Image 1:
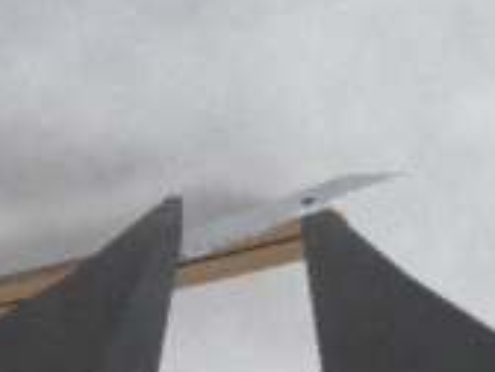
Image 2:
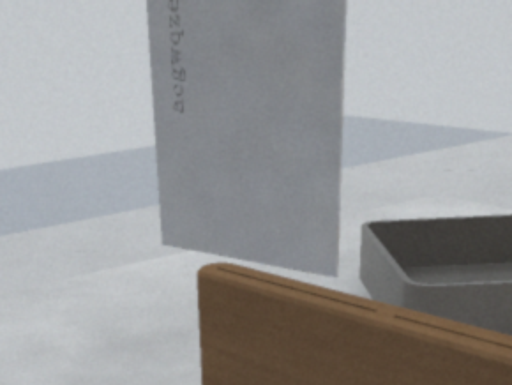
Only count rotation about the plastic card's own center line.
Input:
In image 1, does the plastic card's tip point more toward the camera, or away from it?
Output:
Away

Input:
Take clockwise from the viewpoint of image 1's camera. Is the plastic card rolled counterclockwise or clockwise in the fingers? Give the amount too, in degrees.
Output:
21° counterclockwise

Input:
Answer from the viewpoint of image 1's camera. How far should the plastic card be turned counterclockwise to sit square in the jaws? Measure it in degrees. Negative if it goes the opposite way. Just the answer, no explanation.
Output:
-21

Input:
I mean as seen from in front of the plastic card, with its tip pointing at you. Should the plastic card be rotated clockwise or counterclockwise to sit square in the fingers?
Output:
Counterclockwise

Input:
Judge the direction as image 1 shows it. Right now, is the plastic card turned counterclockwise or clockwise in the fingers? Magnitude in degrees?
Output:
21° counterclockwise
